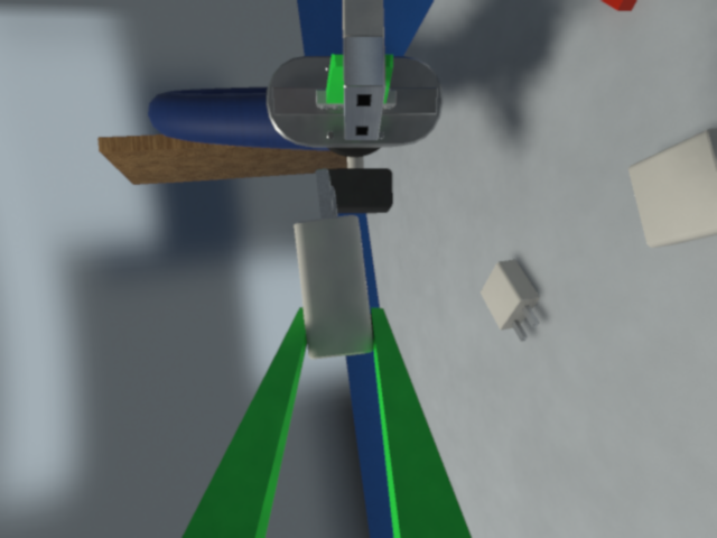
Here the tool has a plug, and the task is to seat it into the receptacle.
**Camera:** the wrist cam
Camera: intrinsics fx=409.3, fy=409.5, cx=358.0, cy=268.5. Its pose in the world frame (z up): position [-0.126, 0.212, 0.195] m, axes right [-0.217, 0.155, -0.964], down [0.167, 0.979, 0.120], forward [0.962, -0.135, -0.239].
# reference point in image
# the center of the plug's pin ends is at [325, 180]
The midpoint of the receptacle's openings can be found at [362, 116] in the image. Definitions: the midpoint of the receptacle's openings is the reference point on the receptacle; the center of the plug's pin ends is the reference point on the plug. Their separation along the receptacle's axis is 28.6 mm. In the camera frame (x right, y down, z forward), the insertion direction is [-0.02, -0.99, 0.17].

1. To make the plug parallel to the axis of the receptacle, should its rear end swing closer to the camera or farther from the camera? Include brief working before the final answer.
If it were straight, the plug would be seen about 68° from end-on
It's seen about 74° from end-on
Its rear end leans 74 - 68 = 6° farther from the camera, so its tip points closer to the camera
So: Closer
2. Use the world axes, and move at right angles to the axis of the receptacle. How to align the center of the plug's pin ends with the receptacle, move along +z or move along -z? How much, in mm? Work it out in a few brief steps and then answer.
Move right ≈ 14.1 mm, along [-0.19, 0.14, -0.97]
Move farther from the camera ≈ 6.5 mm, along [0.98, 0.03, -0.19]
z: 14.1 × -0.97 + 6.5 × -0.19 = -14.9 mm
So: 14.9 mm -z
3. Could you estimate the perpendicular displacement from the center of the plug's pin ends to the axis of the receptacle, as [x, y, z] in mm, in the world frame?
[3.7, 2.1, -14.9]
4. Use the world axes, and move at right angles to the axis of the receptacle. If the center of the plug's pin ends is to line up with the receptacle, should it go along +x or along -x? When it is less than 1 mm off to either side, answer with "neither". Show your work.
Move right ≈ 14.1 mm, along [-0.19, 0.14, -0.97]
Move farther from the camera ≈ 6.5 mm, along [0.98, 0.03, -0.19]
x: 14.1 × -0.19 + 6.5 × 0.98 = 3.7 mm
So: +x
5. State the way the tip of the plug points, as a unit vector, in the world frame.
[-0.08, -1.00, -0.02]
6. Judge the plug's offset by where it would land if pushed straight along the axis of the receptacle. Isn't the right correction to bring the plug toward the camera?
No
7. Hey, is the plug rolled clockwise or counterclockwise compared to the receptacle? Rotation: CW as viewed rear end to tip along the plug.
Counterclockwise
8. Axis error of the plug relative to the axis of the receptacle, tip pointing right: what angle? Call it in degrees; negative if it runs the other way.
-6
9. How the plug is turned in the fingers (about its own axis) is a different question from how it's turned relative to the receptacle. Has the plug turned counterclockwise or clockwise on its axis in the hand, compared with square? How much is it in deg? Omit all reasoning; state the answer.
3 degrees counterclockwise
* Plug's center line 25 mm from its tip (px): [333, 249]
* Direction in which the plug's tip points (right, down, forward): [-0.12, -0.99, 0.06]
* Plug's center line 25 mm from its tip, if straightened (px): [326, 248]
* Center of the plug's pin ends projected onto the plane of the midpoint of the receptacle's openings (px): [325, 107]
